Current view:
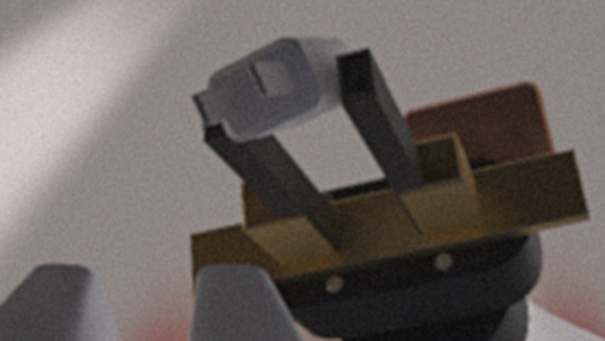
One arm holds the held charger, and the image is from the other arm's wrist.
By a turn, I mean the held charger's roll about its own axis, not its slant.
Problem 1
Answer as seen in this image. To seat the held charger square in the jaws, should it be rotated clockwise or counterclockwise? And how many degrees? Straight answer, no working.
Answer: clockwise, 11.2 deg
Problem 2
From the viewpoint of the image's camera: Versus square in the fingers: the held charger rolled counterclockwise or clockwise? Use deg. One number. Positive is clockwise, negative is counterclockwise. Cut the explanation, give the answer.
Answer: -11.2
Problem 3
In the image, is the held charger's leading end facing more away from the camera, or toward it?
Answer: toward
